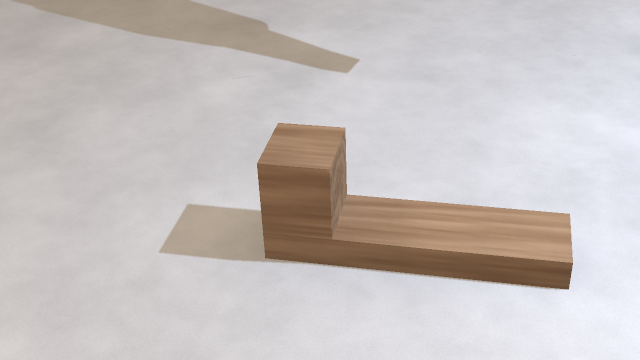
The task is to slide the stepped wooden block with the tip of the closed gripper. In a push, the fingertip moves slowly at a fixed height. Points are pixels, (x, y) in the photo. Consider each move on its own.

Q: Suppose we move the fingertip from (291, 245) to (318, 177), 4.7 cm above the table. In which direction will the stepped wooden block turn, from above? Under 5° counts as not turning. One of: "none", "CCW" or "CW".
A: CW

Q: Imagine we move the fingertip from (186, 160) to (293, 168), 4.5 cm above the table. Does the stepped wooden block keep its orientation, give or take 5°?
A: Yes

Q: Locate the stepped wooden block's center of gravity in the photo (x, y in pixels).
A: (375, 215)

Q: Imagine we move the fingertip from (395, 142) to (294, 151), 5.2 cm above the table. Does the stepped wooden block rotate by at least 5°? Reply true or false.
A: true

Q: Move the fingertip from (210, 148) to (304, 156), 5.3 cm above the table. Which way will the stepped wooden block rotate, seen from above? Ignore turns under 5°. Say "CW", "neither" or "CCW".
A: neither

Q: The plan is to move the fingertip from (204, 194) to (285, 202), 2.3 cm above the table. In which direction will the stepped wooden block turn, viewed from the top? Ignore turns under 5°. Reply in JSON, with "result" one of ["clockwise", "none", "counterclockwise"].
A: {"result": "none"}

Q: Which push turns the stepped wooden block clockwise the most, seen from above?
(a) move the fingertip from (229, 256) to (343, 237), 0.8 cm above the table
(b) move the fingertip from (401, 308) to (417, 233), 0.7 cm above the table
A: (a)
